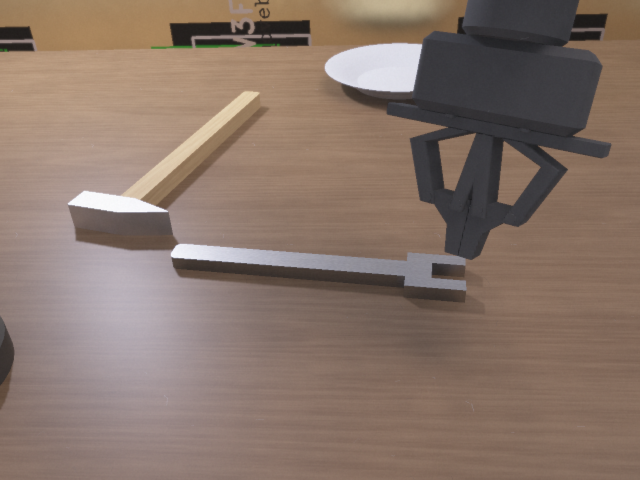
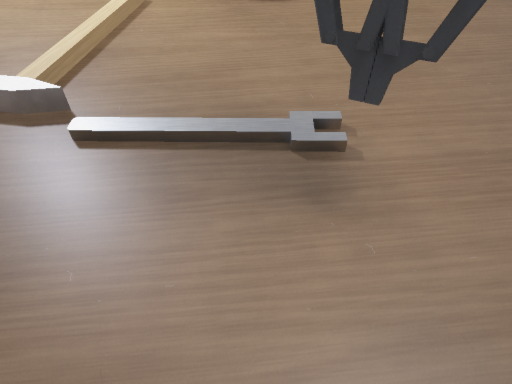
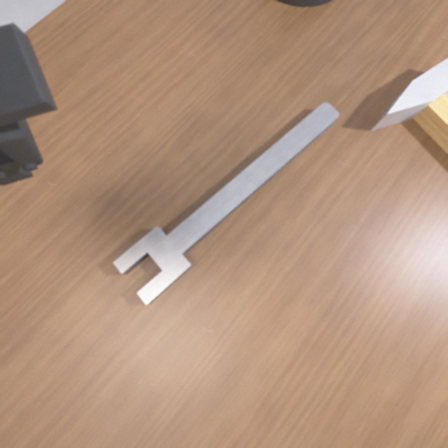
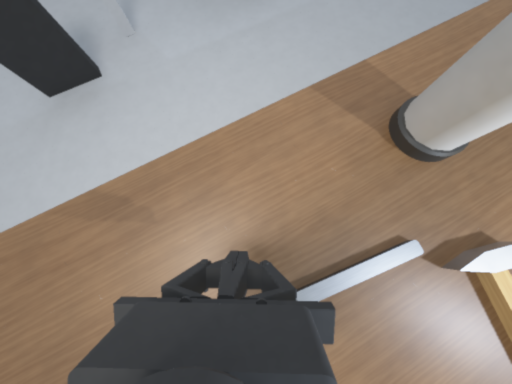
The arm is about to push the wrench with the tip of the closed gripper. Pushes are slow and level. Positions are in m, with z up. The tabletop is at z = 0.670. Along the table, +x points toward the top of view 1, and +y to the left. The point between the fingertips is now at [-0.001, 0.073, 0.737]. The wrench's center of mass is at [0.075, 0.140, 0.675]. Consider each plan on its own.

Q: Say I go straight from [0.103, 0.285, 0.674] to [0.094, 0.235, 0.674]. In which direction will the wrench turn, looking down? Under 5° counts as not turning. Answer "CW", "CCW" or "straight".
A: straight

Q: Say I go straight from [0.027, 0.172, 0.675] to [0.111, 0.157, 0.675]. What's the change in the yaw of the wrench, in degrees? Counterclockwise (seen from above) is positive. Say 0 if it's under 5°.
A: -31

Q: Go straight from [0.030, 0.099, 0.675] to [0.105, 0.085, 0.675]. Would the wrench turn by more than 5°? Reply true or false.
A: true

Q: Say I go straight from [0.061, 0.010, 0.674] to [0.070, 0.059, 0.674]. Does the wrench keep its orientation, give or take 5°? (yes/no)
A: yes

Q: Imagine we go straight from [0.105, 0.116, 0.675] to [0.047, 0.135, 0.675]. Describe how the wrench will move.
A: It slides, and turns clockwise by about 25° (seen from above).

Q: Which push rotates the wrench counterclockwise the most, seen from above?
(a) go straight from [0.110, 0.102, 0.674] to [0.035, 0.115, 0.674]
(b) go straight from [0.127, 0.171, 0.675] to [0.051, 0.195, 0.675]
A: (b)

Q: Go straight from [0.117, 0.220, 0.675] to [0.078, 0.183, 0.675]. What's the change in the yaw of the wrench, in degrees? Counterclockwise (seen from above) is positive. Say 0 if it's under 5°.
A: 12

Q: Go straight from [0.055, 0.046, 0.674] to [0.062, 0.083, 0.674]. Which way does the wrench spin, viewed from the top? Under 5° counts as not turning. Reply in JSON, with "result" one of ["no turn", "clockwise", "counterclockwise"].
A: {"result": "no turn"}

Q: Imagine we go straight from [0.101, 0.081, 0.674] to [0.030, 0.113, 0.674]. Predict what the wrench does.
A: It slides, and turns clockwise by about 35° (seen from above).
